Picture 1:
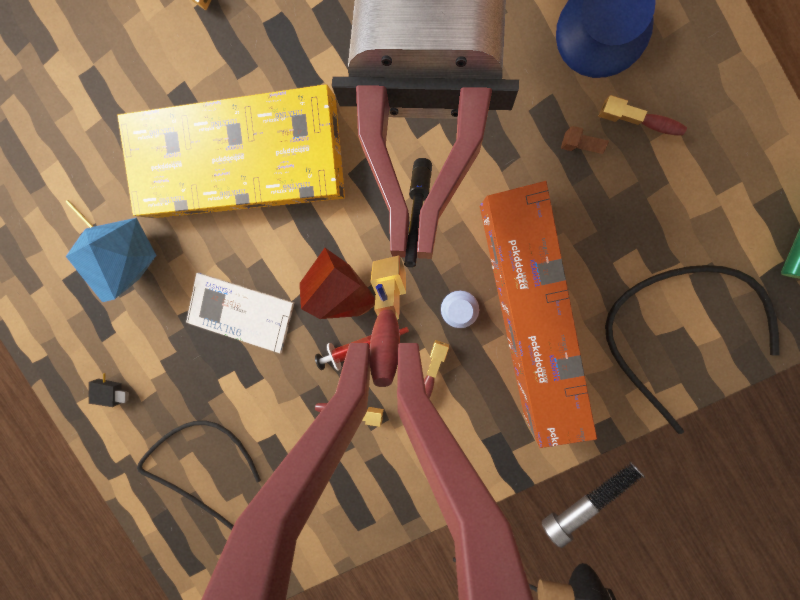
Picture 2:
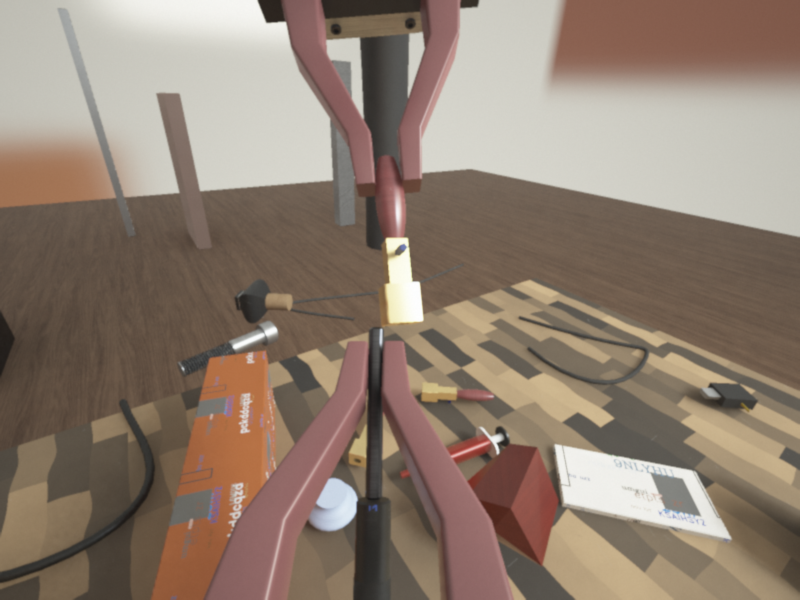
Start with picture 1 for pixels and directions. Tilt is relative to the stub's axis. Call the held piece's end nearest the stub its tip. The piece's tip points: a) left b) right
a
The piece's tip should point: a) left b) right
b
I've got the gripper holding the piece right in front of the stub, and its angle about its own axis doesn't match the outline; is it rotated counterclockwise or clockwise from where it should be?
It's rotated 15.5° counterclockwise from where it should be.
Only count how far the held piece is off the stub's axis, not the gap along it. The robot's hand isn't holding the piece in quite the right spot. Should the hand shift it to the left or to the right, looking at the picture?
It should shift it to the right.
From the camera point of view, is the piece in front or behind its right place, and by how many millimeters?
Behind, 1.7 mm
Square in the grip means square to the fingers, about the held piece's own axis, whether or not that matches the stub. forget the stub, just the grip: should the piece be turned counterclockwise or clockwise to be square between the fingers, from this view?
clockwise
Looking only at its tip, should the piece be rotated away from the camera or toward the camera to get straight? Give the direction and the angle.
Toward the camera, 8.4°
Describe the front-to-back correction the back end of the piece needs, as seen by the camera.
Leaning away from the camera
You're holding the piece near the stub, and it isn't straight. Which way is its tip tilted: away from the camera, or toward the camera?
away
